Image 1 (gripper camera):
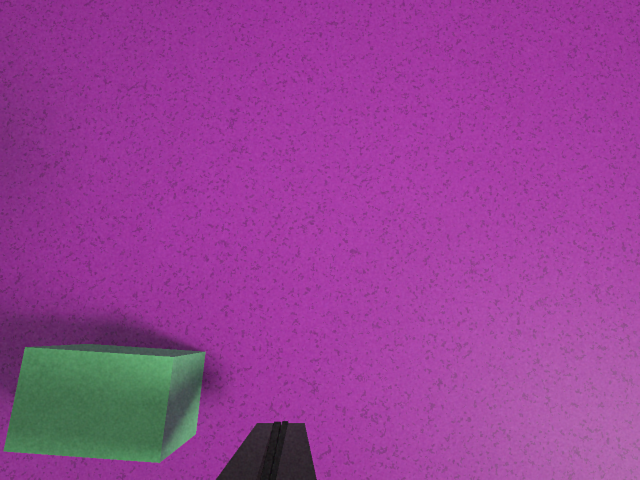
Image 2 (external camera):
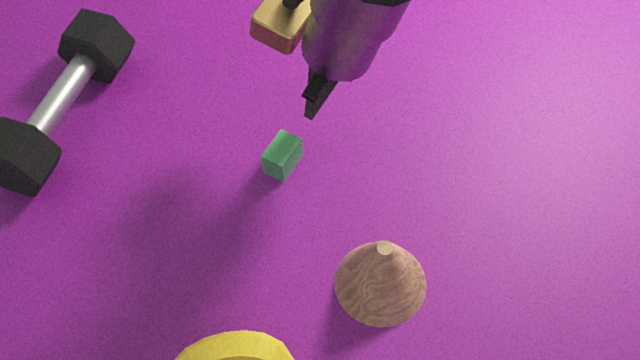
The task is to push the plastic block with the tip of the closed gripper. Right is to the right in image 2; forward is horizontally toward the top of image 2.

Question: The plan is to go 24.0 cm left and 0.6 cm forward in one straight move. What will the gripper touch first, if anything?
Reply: The dumbbell
